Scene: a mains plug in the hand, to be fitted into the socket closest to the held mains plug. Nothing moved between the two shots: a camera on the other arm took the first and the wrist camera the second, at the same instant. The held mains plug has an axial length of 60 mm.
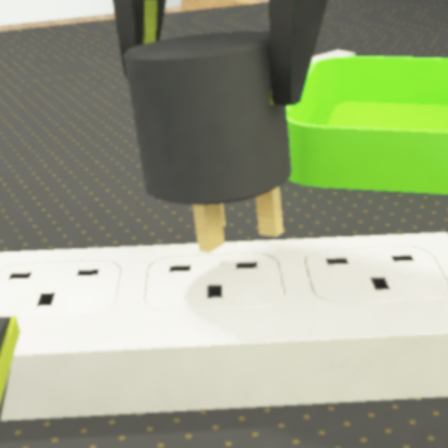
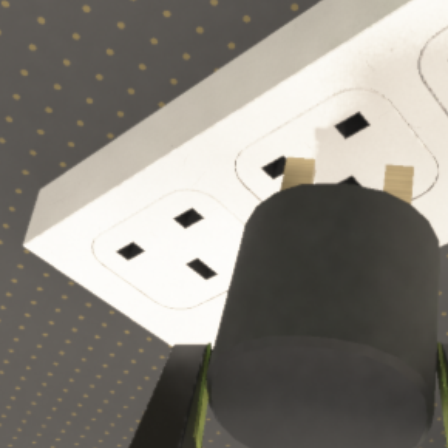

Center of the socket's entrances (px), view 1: (214, 280)
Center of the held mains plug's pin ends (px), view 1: (225, 240)
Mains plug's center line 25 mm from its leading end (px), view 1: (216, 162)
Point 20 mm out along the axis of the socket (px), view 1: (211, 222)
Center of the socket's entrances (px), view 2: (337, 171)
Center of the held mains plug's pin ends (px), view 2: (349, 199)
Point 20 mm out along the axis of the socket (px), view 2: (337, 230)
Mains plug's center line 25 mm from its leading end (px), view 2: (337, 277)
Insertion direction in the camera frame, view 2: [0.01, -0.81, 0.59]
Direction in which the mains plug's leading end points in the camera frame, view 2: [0.12, -0.78, 0.61]
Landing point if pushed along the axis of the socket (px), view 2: (348, 161)
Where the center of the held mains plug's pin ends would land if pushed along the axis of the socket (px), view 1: (227, 277)

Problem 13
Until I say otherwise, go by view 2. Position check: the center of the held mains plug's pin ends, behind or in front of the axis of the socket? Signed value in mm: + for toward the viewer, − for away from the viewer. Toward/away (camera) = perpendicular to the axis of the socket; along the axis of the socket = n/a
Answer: 3.3

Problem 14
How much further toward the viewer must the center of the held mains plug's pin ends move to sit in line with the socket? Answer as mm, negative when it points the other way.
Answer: -3.3

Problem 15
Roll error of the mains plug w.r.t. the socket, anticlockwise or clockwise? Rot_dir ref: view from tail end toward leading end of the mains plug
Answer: Clockwise

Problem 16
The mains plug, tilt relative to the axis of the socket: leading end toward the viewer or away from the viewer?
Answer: Away
